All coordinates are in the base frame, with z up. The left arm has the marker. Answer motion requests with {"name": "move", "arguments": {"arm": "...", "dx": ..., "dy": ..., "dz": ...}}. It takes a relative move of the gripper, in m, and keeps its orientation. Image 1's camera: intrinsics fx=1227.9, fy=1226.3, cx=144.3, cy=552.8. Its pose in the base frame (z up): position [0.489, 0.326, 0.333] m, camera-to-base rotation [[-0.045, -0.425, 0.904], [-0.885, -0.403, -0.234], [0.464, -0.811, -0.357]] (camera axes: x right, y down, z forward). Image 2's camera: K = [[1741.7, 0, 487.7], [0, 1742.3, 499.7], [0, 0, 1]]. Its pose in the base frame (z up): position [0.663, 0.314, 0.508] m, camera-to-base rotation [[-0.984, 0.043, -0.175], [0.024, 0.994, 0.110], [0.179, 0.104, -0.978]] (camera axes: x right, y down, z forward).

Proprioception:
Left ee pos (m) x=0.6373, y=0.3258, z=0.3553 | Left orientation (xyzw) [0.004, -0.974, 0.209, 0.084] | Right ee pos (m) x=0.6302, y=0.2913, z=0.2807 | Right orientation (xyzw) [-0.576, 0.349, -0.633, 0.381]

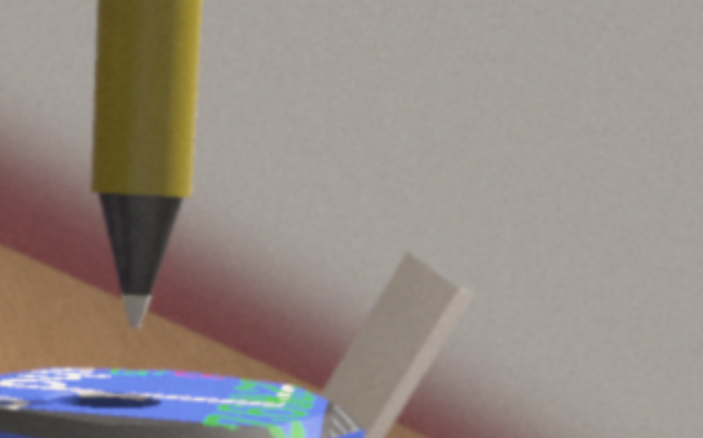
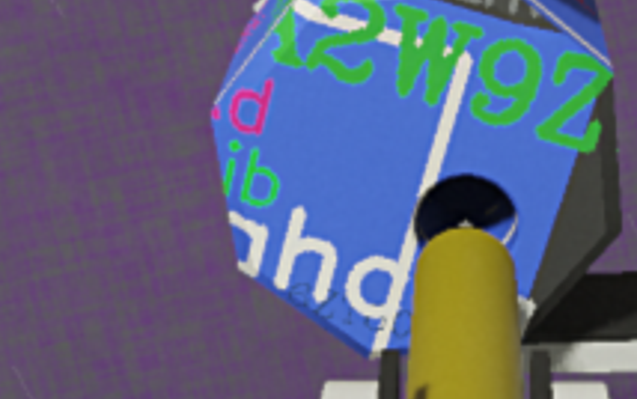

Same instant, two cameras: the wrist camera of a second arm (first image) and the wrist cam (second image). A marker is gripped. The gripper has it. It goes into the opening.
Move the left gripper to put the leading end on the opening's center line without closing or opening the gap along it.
{"name": "move", "arguments": {"arm": "left", "dx": -0.0002, "dy": 0.0031, "dz": -0.0014}}
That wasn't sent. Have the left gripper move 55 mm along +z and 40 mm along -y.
{"name": "move", "arguments": {"arm": "left", "dx": 0.0000, "dy": -0.0400, "dz": 0.0550}}
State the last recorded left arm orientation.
[0.004, -0.974, 0.209, 0.084]
